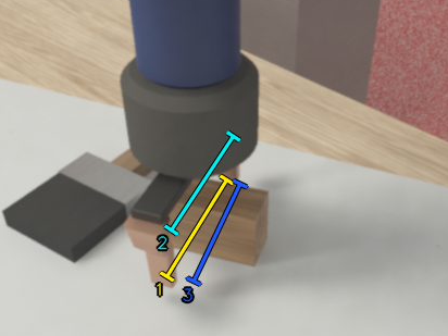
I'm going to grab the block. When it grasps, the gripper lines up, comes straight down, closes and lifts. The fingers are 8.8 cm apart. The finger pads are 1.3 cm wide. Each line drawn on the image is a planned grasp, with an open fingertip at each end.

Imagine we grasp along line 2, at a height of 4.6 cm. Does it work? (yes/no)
no
